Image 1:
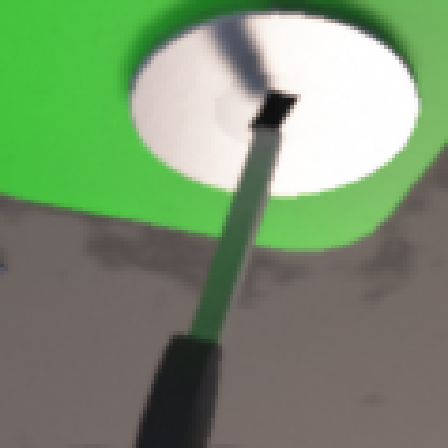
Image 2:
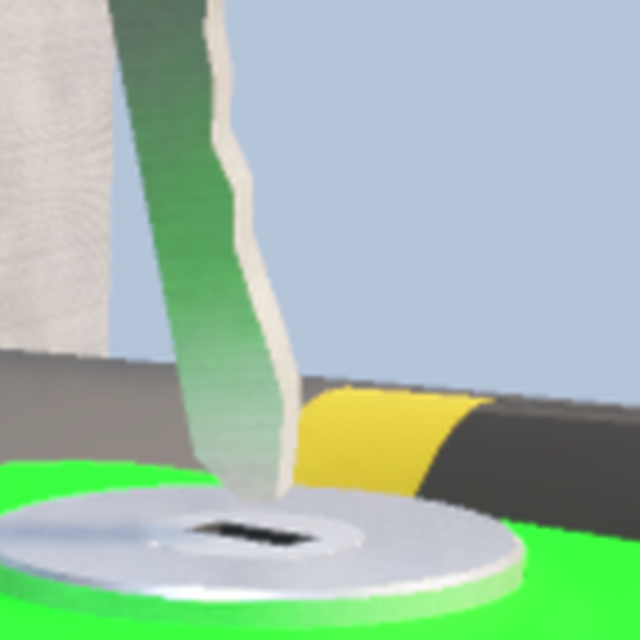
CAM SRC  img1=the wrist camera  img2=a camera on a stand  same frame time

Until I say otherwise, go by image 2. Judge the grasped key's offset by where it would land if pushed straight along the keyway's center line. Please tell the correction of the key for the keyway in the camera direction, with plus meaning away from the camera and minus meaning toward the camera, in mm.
+1 mm
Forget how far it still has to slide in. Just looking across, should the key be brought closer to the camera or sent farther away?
farther away
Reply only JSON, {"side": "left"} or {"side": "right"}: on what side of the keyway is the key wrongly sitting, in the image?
{"side": "right"}
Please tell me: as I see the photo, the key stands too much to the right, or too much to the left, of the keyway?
Too much to the right
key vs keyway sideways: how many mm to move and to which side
1 mm, left
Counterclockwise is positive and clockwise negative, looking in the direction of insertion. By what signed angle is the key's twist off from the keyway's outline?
+17°
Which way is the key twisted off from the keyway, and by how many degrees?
Counterclockwise, 17°
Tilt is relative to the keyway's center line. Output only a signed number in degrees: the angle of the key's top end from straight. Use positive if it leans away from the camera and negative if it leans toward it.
-10
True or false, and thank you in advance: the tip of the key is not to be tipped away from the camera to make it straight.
True
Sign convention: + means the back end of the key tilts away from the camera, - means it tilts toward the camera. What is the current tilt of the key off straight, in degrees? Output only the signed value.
-10
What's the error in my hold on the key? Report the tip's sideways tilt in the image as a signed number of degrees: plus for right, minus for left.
11°
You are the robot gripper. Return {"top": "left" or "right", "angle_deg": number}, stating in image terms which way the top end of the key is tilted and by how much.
{"top": "left", "angle_deg": 11}
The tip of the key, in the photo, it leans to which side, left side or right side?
right
